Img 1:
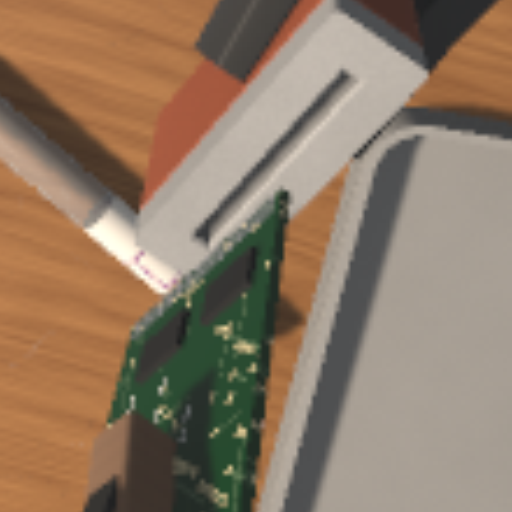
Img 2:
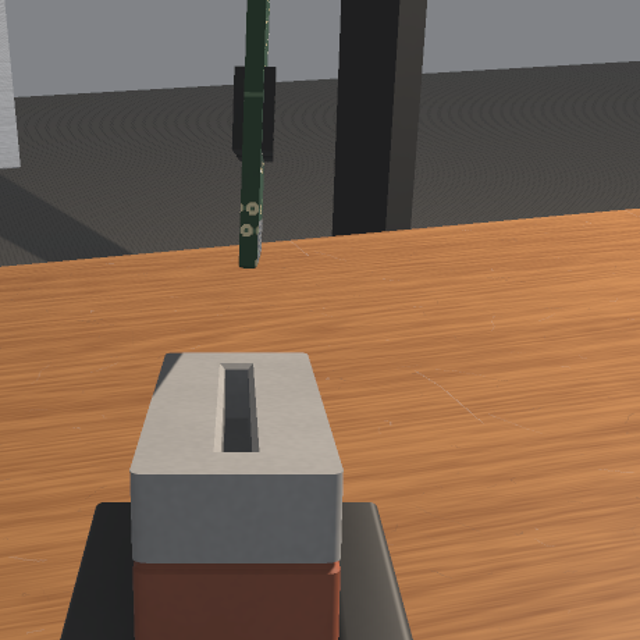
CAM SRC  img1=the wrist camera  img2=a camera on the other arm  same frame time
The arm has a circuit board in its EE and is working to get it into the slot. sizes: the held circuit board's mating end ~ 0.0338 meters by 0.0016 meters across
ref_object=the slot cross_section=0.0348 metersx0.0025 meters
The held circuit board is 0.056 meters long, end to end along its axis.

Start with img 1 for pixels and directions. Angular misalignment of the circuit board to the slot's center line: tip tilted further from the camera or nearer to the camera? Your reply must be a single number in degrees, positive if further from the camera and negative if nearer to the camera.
-2
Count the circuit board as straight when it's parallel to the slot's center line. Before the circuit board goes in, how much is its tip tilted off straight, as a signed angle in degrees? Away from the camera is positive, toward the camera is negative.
-2°
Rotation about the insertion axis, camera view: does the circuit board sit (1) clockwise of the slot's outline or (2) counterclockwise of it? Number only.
1
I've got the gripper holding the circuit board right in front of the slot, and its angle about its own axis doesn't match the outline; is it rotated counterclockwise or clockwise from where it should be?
It's rotated 2° clockwise from where it should be.
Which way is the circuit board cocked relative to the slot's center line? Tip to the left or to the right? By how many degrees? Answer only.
4 deg right
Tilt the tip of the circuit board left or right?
Left
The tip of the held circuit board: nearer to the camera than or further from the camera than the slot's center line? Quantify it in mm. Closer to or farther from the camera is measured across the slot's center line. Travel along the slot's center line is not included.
9.6 mm further
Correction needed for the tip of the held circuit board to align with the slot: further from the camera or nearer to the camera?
Nearer
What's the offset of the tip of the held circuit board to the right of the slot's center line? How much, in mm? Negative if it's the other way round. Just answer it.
-8.1
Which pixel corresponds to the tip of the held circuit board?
(207, 263)
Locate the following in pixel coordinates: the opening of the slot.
(273, 163)
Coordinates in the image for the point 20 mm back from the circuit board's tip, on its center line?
(186, 366)
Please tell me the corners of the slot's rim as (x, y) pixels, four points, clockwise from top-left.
(344, 72), (359, 82), (207, 245), (193, 237)
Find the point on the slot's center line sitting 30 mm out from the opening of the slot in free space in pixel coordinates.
(269, 298)
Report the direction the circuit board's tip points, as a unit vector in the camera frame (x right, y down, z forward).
[0.17, -0.52, 0.84]
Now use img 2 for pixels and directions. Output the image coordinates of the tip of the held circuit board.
(251, 260)
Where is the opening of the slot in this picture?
(236, 400)
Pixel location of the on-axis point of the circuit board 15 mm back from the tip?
(256, 104)
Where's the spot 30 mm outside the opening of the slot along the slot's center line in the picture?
(236, 58)
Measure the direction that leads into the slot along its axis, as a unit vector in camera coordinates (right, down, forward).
[0.00, 0.95, 0.31]
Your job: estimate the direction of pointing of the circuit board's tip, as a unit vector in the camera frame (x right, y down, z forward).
[-0.03, 0.97, 0.24]
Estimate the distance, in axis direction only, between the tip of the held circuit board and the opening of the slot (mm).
11.5
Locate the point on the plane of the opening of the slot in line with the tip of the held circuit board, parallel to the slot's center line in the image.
(250, 373)
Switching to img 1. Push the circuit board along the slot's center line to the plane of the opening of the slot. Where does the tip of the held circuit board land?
(212, 214)
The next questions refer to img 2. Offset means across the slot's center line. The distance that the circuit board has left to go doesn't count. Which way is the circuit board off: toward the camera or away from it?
Away from the camera, 12.5 mm.
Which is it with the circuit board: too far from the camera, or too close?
Too far from the camera, 12.5 mm.
